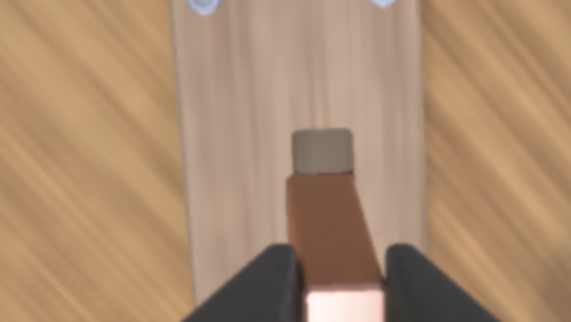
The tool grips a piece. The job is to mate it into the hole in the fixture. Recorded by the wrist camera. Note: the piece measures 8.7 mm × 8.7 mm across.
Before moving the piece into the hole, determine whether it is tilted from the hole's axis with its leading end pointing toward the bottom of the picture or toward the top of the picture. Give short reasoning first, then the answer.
Leading end at (319, 204)
30 mm back along its center line: (340, 301)
If it were straight, that would be at (314, 279)
The difference has a component of 22.8 px toward the bottom of the picture
At about 8.92 px/mm, that's 22.8 / 8.92 = 2.6 mm
Its rear end leans asin(2.6 / 30) = 5° that way, so its leading end points toward the top of the picture
=> up

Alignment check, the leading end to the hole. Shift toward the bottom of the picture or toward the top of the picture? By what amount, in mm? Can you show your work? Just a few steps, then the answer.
Leading end at (319, 204), hole at (322, 158)
Gap along the axis ≈ 29.5 mm
Pushed straight in, it lands at (322, 153)
Its miss has a component of 5.2 px toward the top of the picture
Scale that way ≈ 6.43 px/mm
Offset = 5.2 / 6.43 = 0.8 mm
=> 0.8 mm down

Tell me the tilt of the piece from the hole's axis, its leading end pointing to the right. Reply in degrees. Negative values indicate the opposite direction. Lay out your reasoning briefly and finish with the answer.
Leading end at (319, 204)
30 mm back along its center line: (340, 301)
If it were straight, that would be at (314, 279)
The difference has a component of 25.7 px to the right
At about 9.42 px/mm, that's 25.7 / 9.42 = 2.7 mm
Its rear end leans asin(2.7 / 30) = 5° that way, so its leading end points to the left
=> -5

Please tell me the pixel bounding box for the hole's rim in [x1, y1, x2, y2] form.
[290, 127, 354, 189]

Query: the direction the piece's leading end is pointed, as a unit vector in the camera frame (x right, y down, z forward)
[-0.09, -0.36, 0.93]

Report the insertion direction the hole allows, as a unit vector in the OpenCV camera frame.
[0.00, -0.28, 0.96]

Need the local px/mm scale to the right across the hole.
6.6
